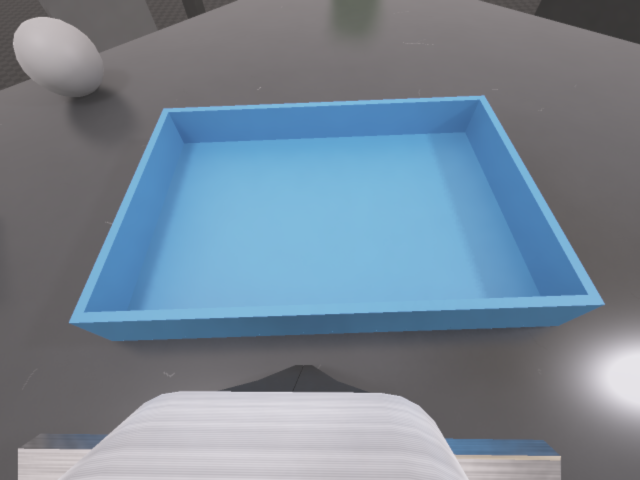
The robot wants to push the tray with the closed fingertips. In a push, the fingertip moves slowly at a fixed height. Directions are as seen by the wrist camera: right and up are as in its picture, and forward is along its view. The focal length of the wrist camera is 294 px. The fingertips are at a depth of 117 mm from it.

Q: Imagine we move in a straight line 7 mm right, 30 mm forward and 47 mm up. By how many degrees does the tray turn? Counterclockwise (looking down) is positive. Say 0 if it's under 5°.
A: 0

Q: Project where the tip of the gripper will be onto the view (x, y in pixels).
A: [321, 253]

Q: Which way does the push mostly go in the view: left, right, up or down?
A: up

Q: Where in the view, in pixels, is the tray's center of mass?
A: [327, 206]
